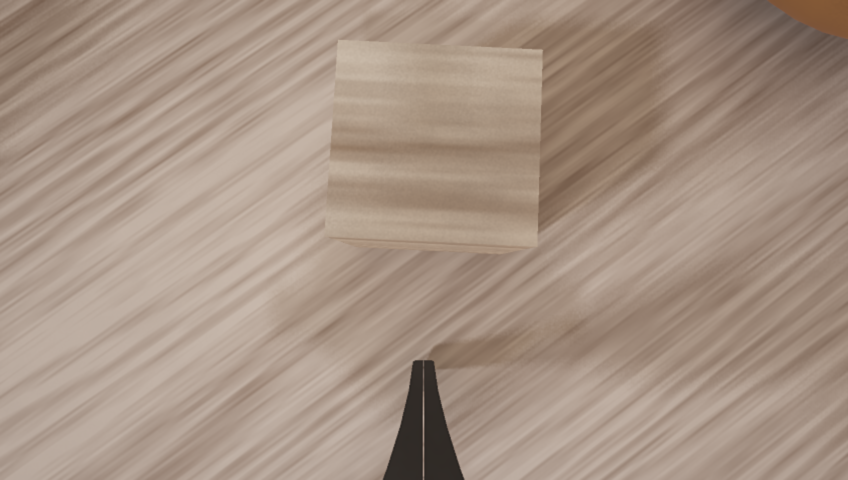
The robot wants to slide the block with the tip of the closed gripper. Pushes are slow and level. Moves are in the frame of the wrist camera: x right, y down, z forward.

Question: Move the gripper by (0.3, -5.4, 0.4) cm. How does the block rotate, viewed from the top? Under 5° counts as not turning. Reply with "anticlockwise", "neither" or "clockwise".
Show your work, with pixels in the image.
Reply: The push goes from (423, 366) to (431, 226).
In the image, it goes mostly up.
The center of mass is at (433, 165). Projected to the push's height, it's at (431, 180).
The push's line passes through the center of mass.
Pushing up, through the center of mass, slides it with almost no turn.
Answer: neither
